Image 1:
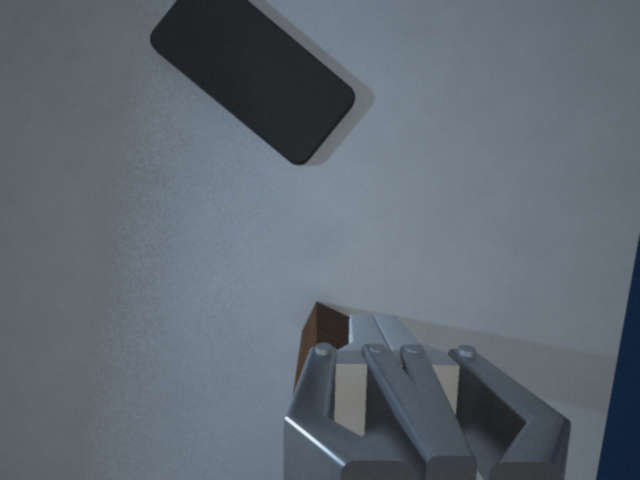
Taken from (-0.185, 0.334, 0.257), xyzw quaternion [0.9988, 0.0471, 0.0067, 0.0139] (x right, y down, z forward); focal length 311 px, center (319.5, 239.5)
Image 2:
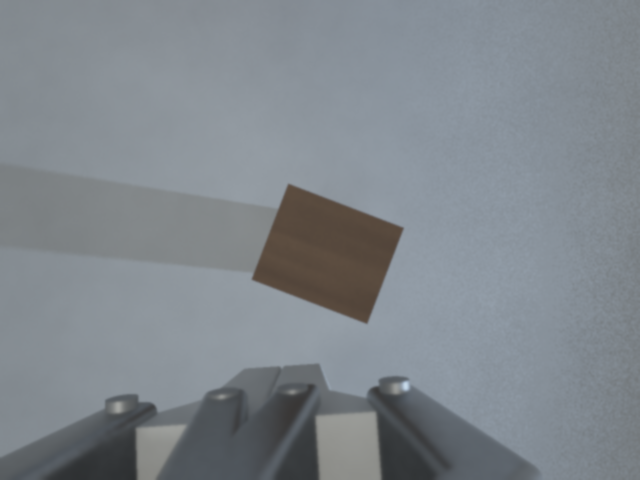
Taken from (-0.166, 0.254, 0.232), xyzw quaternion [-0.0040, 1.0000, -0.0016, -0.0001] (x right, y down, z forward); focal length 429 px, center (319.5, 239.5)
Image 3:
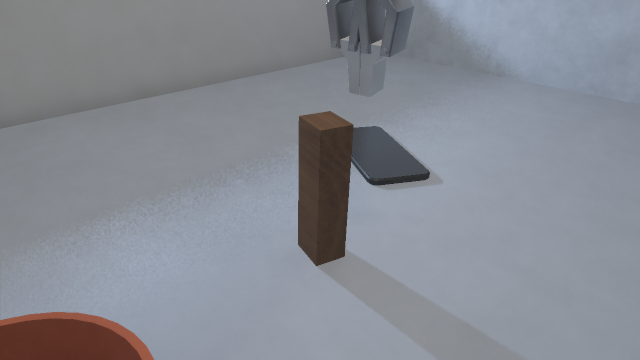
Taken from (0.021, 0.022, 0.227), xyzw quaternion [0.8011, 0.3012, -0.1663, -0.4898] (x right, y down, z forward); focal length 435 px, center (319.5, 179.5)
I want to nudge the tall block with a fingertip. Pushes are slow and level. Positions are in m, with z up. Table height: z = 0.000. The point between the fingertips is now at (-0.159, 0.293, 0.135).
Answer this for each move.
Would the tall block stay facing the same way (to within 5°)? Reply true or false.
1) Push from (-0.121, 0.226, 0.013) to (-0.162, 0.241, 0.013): false
